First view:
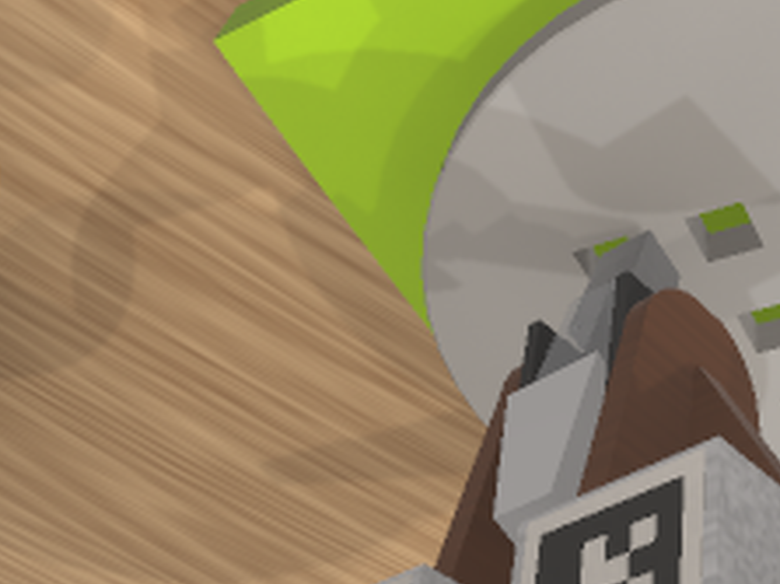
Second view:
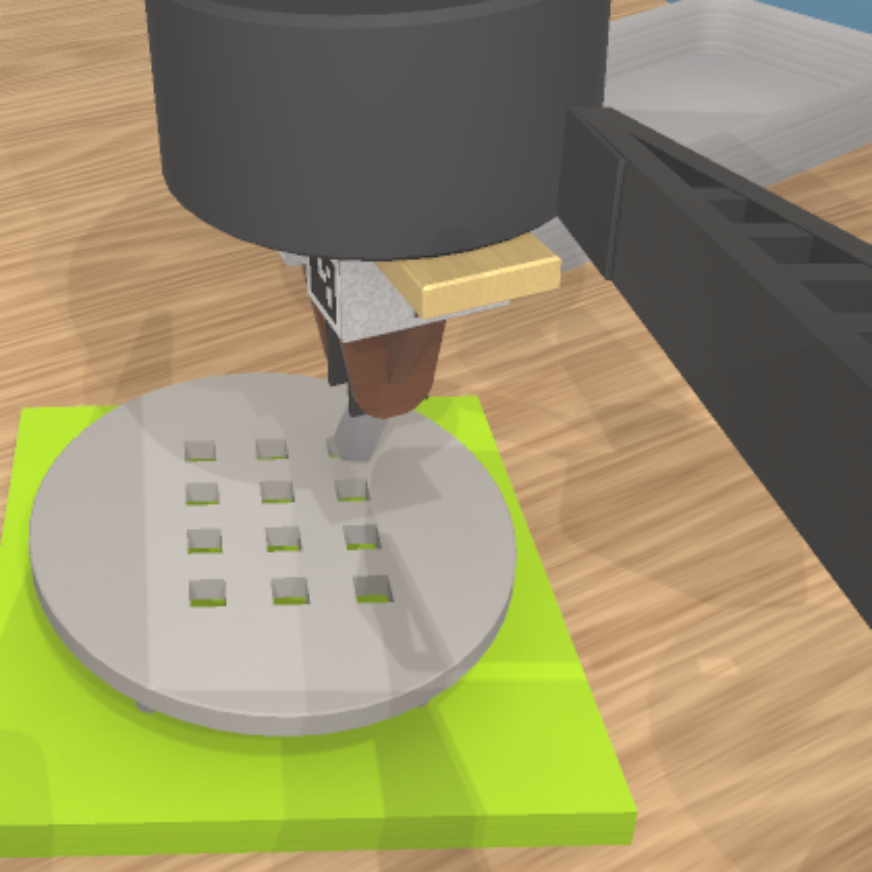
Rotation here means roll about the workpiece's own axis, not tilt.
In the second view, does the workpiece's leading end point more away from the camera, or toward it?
away
